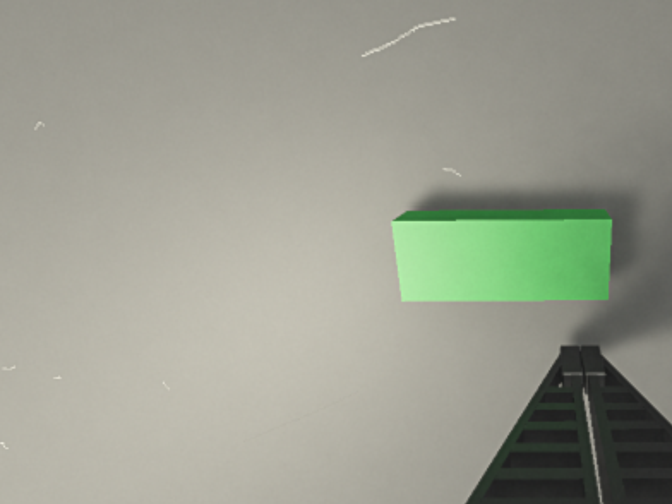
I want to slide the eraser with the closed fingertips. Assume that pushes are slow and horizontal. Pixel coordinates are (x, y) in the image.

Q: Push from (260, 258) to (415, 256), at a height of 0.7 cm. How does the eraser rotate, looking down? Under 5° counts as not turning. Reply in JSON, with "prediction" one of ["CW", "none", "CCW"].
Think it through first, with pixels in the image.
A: In the image, it goes mostly right.
The center of mass is at (505, 254).
The push's line passes through the center of mass.
Pushing right, through the center of mass, slides it with almost no turn.
Answer: {"prediction": "none"}
